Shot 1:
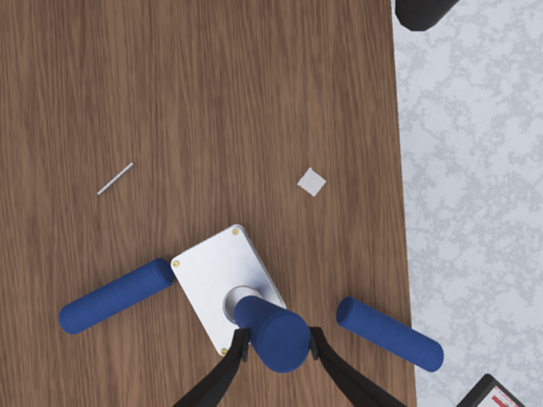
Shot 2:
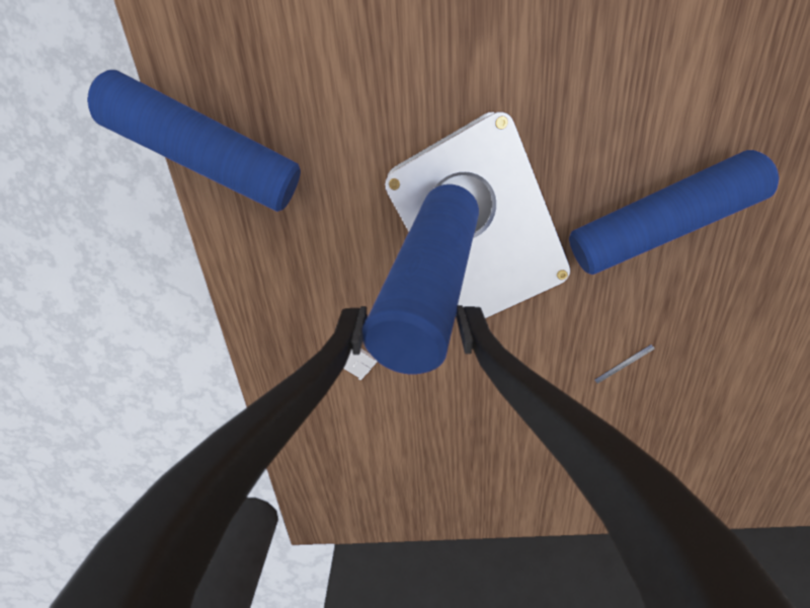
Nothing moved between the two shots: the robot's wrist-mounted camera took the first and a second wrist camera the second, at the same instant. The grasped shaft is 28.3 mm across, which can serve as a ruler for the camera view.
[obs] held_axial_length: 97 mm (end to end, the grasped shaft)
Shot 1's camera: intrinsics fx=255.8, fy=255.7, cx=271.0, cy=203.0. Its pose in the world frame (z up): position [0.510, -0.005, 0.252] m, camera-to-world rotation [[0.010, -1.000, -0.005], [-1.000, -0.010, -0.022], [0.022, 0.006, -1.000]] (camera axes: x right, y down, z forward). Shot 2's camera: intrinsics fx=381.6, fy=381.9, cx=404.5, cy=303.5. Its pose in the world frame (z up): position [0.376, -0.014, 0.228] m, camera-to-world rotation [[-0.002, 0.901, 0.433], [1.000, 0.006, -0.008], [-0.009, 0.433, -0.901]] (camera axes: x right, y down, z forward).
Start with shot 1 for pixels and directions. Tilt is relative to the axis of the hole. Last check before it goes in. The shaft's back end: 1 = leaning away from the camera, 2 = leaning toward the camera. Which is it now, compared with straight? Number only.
2

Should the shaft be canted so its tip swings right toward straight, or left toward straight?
Right

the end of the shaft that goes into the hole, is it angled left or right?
left
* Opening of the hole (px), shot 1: (242, 305)
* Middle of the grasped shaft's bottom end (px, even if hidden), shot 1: (250, 312)
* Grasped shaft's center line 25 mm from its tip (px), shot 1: (256, 317)
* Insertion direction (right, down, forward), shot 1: [-0.02, -0.01, 1.00]
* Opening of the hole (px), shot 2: (462, 207)
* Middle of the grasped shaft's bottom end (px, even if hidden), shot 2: (450, 209)
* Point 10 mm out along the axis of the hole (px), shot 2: (464, 211)
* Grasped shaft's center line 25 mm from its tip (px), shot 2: (442, 234)
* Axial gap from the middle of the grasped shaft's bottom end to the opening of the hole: 10.9 mm
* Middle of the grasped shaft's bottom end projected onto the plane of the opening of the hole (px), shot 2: (448, 205)
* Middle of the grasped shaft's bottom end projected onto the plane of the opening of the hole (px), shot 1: (250, 307)

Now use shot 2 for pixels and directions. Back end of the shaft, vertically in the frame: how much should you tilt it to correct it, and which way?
15°, up

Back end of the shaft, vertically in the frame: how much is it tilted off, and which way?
15°, down
